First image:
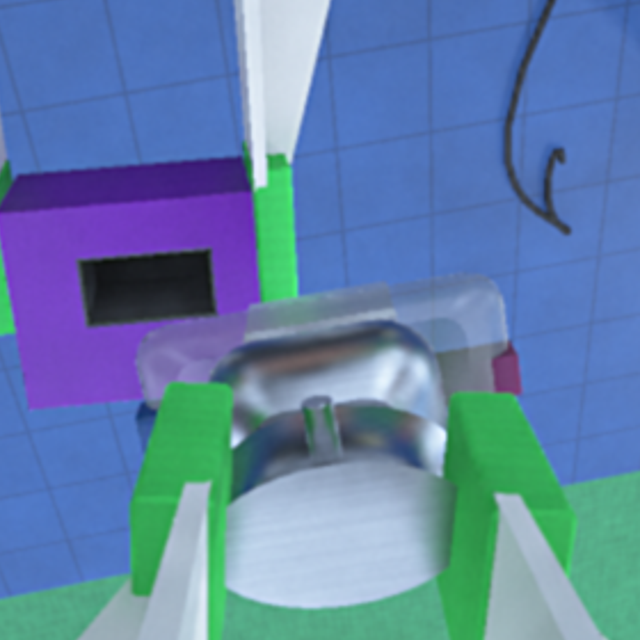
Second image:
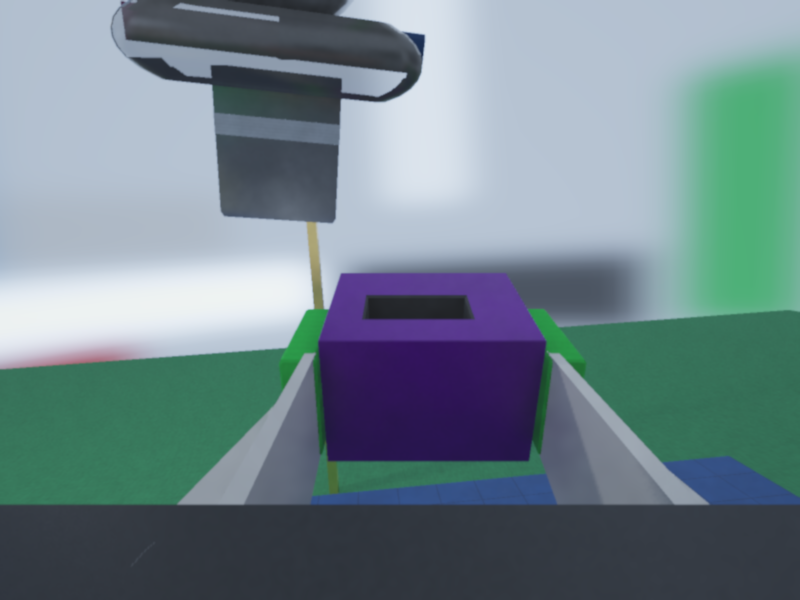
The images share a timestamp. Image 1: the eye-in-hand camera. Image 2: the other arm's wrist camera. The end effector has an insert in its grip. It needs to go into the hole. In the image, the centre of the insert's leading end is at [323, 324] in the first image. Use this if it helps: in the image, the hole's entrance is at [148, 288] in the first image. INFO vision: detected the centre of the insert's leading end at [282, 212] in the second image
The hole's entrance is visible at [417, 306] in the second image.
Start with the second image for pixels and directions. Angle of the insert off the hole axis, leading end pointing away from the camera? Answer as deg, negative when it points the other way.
+3

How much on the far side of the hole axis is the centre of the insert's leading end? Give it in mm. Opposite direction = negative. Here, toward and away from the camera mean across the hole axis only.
+5

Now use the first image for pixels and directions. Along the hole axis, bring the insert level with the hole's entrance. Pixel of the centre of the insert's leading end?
[307, 283]

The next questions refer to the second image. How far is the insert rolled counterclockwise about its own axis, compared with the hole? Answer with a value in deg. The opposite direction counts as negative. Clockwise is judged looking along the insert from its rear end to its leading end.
+7

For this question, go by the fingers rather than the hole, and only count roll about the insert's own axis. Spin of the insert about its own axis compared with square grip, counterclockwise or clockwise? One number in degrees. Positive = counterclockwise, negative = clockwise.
+12

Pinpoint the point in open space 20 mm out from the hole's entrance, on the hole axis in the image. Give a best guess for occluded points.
[418, 225]

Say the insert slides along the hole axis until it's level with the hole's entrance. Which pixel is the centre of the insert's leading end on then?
[291, 303]

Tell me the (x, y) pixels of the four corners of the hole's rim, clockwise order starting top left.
[368, 295], [464, 295], [472, 318], [364, 318]

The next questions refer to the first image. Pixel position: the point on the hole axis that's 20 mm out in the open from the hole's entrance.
[145, 324]

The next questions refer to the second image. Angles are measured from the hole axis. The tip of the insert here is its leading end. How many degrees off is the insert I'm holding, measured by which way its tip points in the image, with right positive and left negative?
-6°

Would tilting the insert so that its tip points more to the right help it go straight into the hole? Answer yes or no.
yes

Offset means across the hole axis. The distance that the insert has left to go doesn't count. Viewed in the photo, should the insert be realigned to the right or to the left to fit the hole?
Right

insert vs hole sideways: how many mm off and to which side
31 mm, left

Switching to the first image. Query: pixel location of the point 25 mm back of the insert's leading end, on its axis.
[326, 375]

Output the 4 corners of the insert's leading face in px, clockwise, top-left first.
[252, 304], [382, 281], [392, 343], [265, 365]

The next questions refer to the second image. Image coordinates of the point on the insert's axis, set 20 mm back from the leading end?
[281, 118]

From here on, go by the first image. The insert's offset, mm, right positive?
31 mm

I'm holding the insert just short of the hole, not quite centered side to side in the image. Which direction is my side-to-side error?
Rightward.
